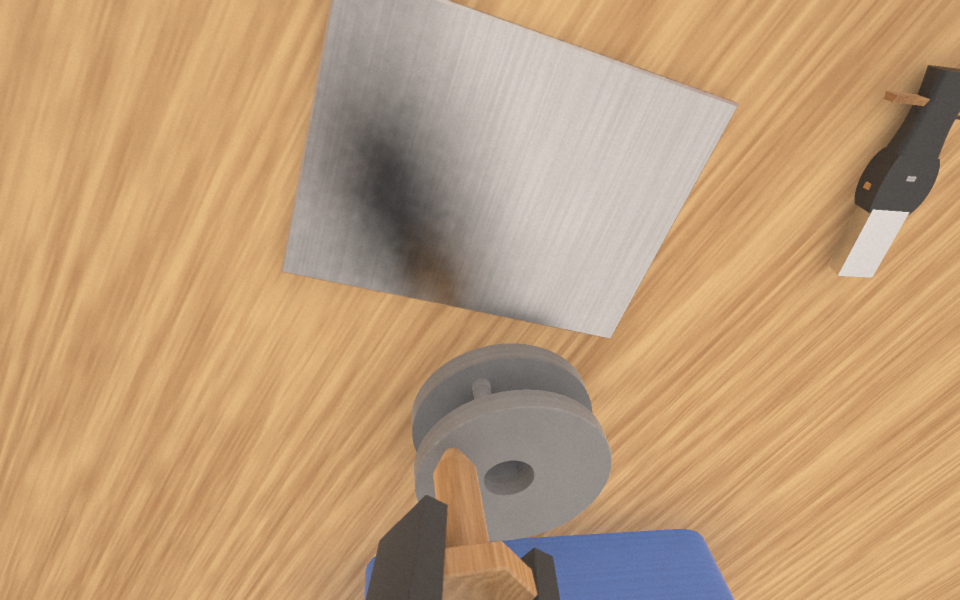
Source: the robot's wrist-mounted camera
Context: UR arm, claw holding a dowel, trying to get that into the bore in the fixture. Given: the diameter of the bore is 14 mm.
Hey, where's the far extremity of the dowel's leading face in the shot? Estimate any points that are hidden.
(453, 459)

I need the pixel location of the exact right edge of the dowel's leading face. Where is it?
(460, 452)

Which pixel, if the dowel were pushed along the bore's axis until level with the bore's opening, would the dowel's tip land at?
(452, 453)

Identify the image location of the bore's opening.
(509, 478)

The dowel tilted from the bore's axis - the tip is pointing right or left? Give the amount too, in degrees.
1 degree left

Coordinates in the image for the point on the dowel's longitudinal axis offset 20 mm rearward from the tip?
(461, 520)

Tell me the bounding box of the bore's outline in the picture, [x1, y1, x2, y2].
[483, 460, 534, 495]

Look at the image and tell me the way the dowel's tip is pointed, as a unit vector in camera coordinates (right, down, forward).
[-0.15, -0.54, 0.83]

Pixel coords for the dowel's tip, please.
(452, 453)

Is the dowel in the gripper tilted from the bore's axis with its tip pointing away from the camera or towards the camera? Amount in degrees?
1 degree away

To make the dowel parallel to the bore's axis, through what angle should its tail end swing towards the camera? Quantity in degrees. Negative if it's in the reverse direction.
-1

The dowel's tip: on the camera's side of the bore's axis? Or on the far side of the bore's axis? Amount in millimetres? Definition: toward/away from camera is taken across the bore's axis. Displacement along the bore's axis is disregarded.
14 mm to the camera's side

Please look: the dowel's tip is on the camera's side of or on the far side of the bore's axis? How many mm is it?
14 mm to the camera's side
